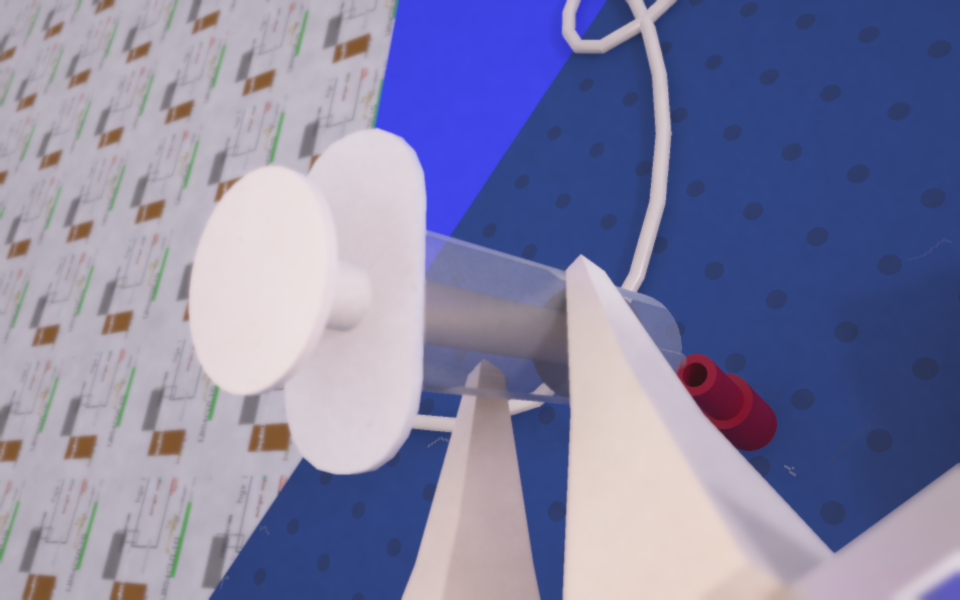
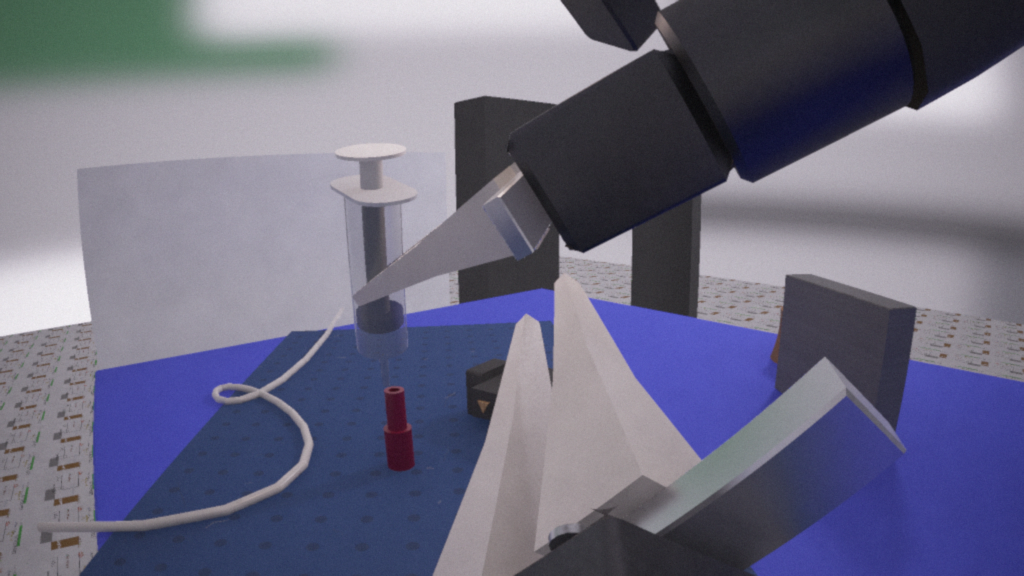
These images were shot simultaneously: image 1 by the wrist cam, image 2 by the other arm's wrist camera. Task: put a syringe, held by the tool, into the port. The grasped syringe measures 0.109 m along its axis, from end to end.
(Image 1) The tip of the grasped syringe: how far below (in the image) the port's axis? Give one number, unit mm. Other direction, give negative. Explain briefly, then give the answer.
Tip at (679,360), port at (694,374)
Gap along the axis ≈ 2.4 mm
Pushed straight in, it lands at (683,364)
Its miss has a component of 12.4 px up in the image
Scale that way ≈ 4.32 px/mm
Offset = 12.4 / 4.32 = 2.9 mm
Answer: -2.9

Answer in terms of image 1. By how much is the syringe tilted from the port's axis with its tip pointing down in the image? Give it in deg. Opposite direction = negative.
-12

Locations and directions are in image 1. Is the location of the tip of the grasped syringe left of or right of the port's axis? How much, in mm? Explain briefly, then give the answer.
Tip at (679,360), port at (694,374)
Gap along the axis ≈ 2.4 mm
Pushed straight in, it lands at (683,364)
Its miss has a component of 9.9 px left
Scale that way ≈ 4.53 px/mm
Offset = 9.9 / 4.53 = 2.2 mm
Answer: Left, 2.2 mm

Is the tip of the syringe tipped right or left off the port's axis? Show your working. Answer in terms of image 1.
Tip at (679,360)
50 mm back along its center line: (542,334)
If it were straight, that would be at (575,266)
The difference has a component of 41.2 px left
At about 5.36 px/mm, that's 41.2 / 5.36 = 7.7 mm
Its tail end leans asin(7.7 / 50) = 9° that way, so its tip points right
Answer: Right
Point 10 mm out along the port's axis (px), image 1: (678,359)
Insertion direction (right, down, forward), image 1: [0.54, 0.38, 0.75]
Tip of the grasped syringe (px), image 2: (386,384)
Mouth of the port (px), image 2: (394,389)
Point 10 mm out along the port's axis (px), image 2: (392,369)
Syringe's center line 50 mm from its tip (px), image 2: (377,287)
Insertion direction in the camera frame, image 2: [0.02, 0.98, 0.19]
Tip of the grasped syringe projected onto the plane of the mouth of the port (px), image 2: (386,389)
